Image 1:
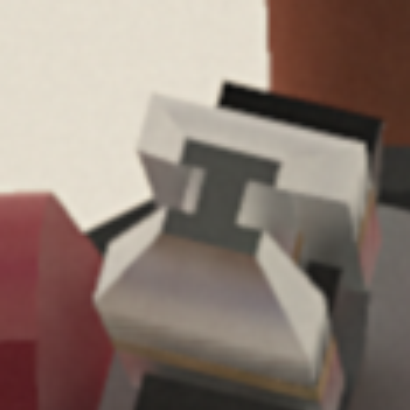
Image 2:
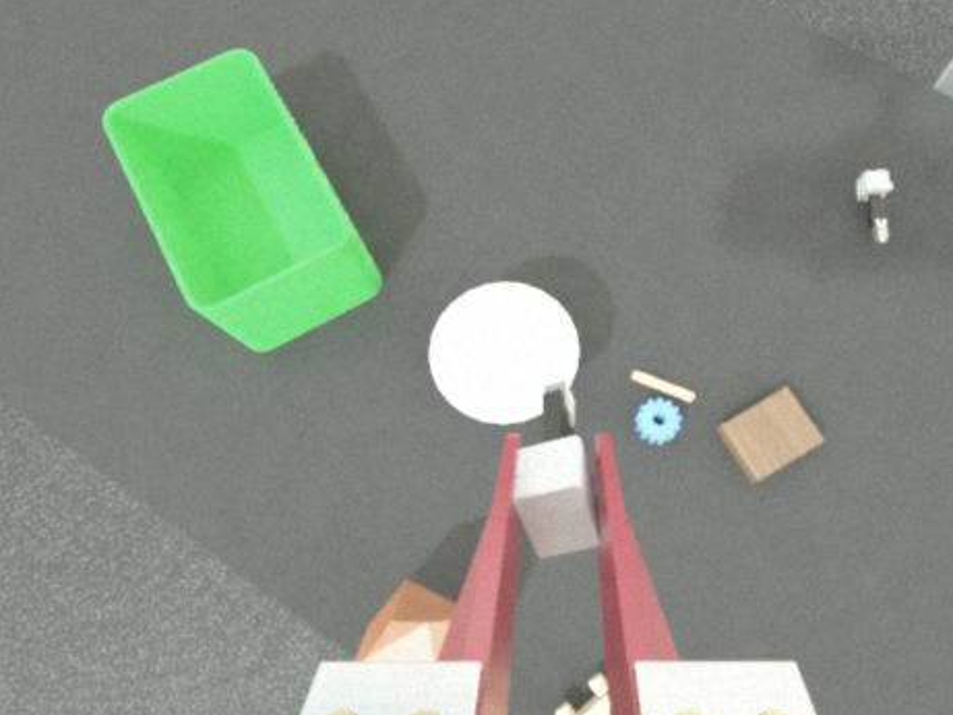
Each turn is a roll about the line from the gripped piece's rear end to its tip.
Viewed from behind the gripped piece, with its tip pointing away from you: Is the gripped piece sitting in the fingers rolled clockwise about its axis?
no

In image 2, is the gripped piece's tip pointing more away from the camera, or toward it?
away

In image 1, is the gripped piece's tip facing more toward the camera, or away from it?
toward

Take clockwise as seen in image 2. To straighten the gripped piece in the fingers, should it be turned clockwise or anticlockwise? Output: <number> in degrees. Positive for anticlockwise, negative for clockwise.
-17

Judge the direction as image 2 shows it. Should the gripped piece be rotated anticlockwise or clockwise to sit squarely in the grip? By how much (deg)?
17 degrees clockwise
